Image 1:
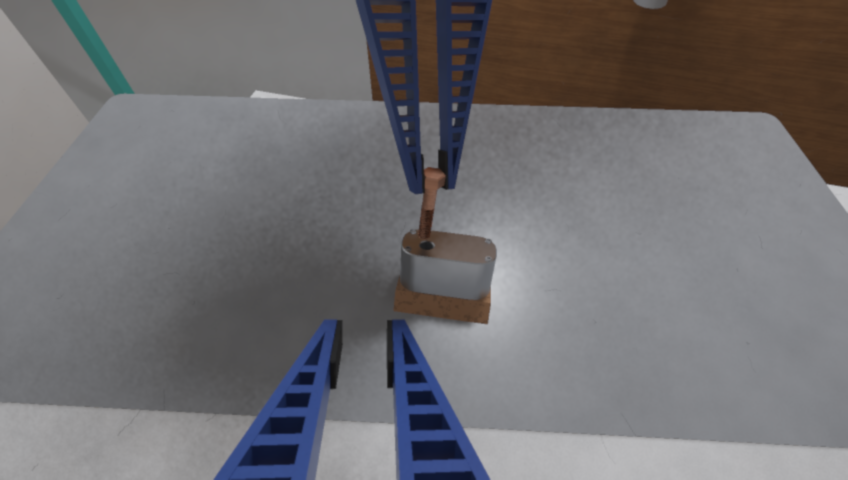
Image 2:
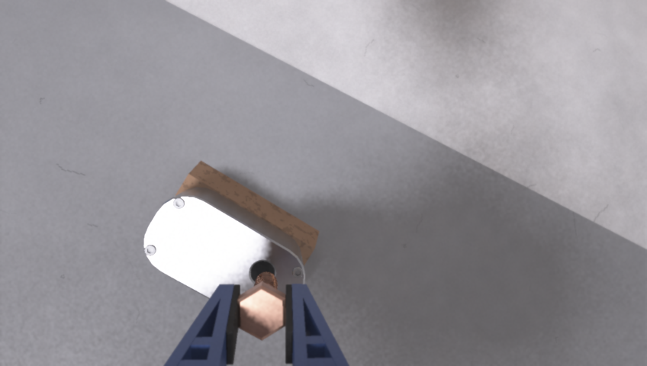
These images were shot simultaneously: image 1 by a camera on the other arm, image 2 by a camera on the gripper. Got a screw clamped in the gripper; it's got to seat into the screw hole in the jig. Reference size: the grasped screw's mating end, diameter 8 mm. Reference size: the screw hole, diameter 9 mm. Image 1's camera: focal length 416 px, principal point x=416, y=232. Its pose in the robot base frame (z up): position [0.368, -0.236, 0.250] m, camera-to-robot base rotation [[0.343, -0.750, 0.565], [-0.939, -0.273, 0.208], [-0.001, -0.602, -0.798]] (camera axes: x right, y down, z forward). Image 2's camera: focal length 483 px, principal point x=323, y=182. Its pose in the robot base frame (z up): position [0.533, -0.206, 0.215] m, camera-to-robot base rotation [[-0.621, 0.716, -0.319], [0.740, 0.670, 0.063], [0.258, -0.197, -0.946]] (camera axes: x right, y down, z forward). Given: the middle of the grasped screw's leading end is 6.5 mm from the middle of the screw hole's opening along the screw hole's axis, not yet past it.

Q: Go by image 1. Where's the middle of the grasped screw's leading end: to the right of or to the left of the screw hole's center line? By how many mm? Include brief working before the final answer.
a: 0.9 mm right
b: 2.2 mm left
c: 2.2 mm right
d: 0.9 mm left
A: Leading end at x=424, y=235, screw hole at x=426, y=245
Gap along the axis ≈ 6.5 mm
Pushed straight in, it lands at x=423, y=244
Its miss has a component of 3.4 px left
Scale that way ≈ 1.57 px/mm
Offset = 3.4 / 1.57 = 2.2 mm
Answer: b
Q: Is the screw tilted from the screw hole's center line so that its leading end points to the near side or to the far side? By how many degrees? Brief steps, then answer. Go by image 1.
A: Leading end at x=424, y=235
30 mm back along its center line: x=429, y=197
If it were straight, that would be at x=427, y=193
The difference has a component of 2.8 px to the near side
At about 0.82 px/mm, that's 2.8 / 0.82 = 3.4 mm
Its rear end leans asin(3.4 / 30) = 7° that way, so its leading end points to the far side
Answer: Far side, 7°
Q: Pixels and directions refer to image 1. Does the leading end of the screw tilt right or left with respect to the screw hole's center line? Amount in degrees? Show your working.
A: Leading end at x=424, y=235
30 mm back along its center line: x=429, y=197
If it were straight, that would be at x=427, y=193
The difference has a component of 2.8 px right
At about 1.71 px/mm, that's 2.8 / 1.71 = 1.6 mm
Its rear end leans asin(1.6 / 30) = 3° that way, so its leading end points left
Answer: Left, 3°
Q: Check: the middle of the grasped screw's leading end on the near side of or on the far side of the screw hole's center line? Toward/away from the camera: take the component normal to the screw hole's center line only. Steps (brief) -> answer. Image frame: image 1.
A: Image 1: leading end at x=424, y=235, screw hole at x=426, y=245
Image 2: leading end at x=266, y=282, screw hole at x=262, y=273
Let g be the gap along the axis, d the offset away from image 1's camera, and s the offset to the right in image 1
s ≈ -2.2 mm
In image 1 it looks 5.8 mm out along the axis: 0.81 g + 0.58 d = 5.8
In image 2 it looks 3.2 mm out along the axis: 0.27 g + 0.91 d - 0.31 s = 3.2
Solving: g = 6.6 mm, d = 0.8 mm
Answer: Far side
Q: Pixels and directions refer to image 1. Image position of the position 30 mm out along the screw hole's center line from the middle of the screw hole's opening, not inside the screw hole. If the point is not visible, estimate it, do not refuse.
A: x=429, y=204
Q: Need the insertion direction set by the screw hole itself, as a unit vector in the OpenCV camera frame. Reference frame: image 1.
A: [-0.05, 0.83, 0.56]
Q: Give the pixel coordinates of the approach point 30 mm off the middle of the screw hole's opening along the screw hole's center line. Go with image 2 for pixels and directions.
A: x=259, y=300
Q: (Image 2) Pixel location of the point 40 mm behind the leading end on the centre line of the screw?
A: x=262, y=308
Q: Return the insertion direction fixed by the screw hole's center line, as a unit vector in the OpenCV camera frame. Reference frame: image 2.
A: [-0.09, -0.09, 0.99]
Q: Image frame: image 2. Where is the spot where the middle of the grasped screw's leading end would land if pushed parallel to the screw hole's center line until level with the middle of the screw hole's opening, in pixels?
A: x=266, y=277
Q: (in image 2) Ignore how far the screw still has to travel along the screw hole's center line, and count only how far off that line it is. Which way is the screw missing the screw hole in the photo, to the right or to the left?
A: It's missing it to the right.
